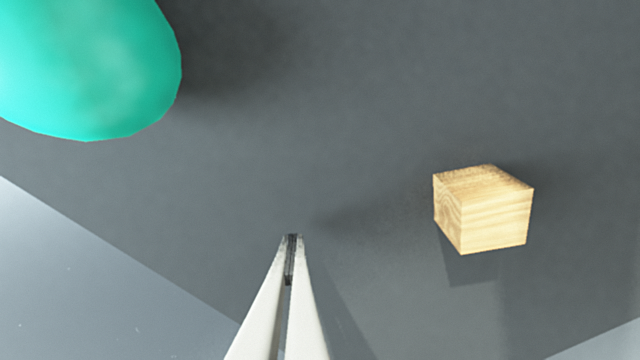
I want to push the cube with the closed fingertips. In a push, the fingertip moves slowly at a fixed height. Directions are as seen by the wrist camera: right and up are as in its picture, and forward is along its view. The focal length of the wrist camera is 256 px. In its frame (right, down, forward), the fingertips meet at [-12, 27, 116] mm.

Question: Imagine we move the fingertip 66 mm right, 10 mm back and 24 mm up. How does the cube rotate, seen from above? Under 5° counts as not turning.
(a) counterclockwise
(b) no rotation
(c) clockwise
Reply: c
